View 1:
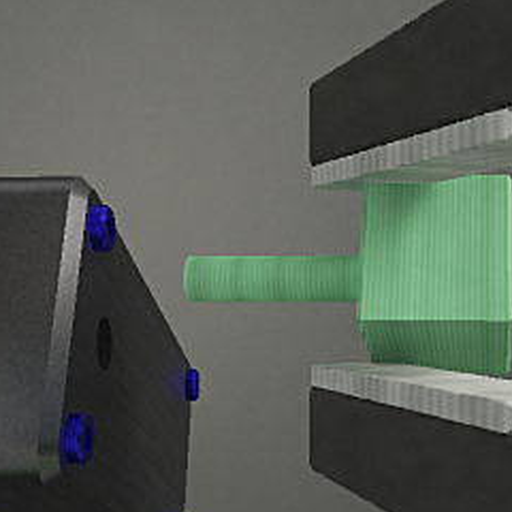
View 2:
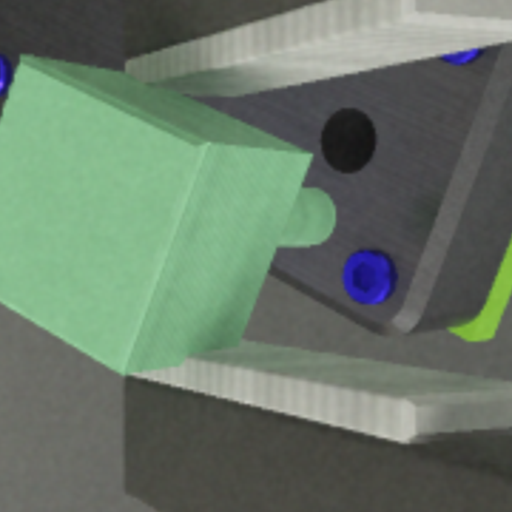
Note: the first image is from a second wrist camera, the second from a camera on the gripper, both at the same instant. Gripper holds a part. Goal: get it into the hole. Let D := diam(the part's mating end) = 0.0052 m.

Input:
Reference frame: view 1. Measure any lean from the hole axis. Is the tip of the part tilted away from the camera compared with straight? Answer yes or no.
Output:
yes

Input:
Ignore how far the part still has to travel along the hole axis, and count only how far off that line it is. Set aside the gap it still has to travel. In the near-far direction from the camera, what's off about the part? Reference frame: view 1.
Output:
It's too near the camera.

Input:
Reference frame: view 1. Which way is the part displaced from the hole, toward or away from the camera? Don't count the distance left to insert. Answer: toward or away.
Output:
toward

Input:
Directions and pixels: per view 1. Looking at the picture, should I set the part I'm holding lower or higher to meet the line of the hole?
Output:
lower

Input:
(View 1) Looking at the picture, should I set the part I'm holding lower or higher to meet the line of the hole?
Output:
lower
